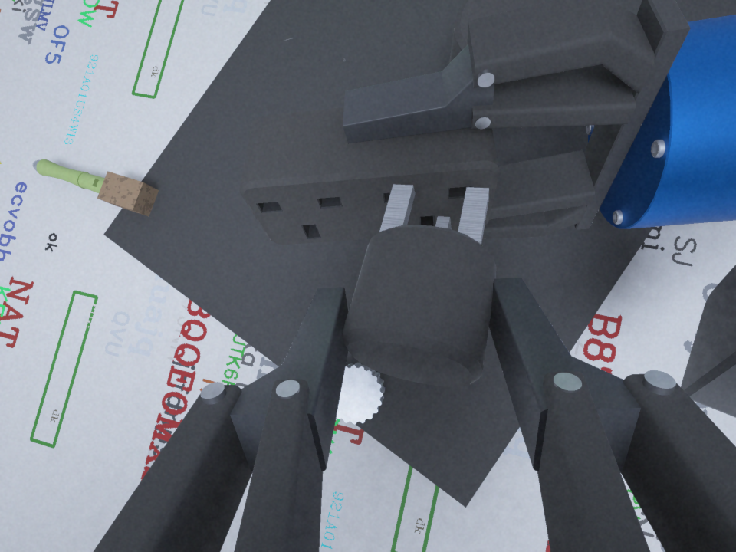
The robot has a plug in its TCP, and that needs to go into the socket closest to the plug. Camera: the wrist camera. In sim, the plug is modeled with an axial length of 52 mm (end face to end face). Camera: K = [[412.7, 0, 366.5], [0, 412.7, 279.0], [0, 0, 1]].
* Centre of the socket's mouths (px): [427, 211]
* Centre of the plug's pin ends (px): [443, 208]
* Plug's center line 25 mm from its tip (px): [428, 277]
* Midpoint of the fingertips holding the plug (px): [417, 308]
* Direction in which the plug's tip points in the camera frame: [0.25, -0.88, 0.41]
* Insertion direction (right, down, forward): [0.01, -0.89, 0.46]
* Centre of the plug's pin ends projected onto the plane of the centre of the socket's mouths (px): [440, 183]
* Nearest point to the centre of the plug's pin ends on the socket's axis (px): [429, 235]
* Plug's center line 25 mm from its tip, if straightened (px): [449, 278]
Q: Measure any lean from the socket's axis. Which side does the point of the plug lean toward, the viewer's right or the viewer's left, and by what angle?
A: The viewer's right, 14°
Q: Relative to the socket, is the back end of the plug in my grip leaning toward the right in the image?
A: No
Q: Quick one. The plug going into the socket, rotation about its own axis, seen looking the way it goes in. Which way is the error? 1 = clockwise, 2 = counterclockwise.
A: 2
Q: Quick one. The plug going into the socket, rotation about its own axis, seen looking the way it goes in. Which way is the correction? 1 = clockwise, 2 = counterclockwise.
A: 1
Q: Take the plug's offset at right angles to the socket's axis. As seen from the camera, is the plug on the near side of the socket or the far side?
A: near
